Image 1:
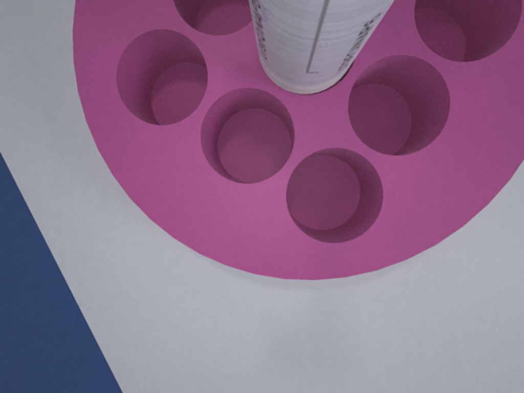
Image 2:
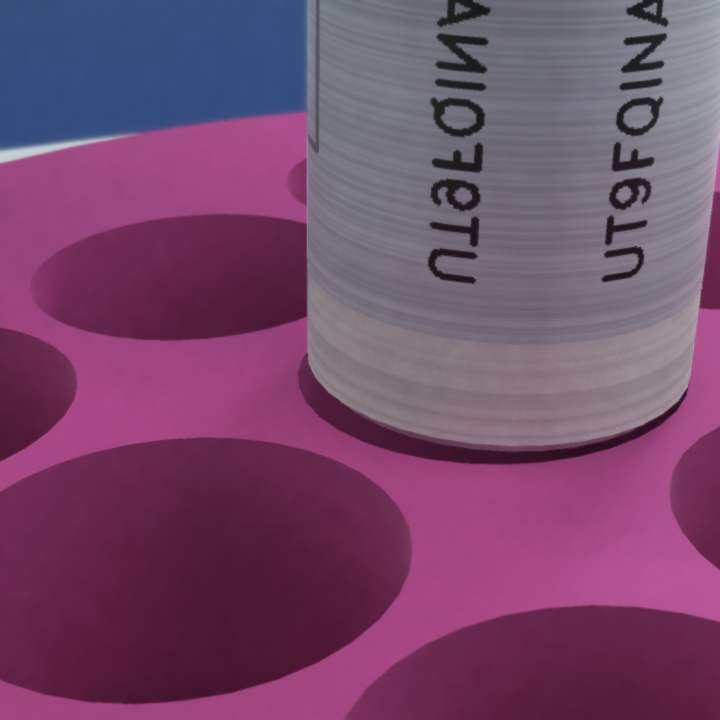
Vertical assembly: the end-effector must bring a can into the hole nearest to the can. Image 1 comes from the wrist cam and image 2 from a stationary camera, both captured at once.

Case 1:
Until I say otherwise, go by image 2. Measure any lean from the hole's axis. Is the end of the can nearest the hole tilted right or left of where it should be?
left
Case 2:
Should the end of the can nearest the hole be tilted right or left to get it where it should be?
right
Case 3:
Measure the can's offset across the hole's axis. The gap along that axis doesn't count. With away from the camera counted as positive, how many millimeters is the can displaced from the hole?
-1 mm
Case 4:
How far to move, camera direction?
1 mm away from the camera.
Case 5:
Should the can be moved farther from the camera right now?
Yes
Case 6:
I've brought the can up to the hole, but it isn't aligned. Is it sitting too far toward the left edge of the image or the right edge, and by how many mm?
The right edge, 1 mm
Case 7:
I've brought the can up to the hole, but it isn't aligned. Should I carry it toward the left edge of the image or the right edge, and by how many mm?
The left edge, 1 mm
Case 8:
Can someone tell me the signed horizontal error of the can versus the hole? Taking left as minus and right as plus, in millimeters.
+1 mm
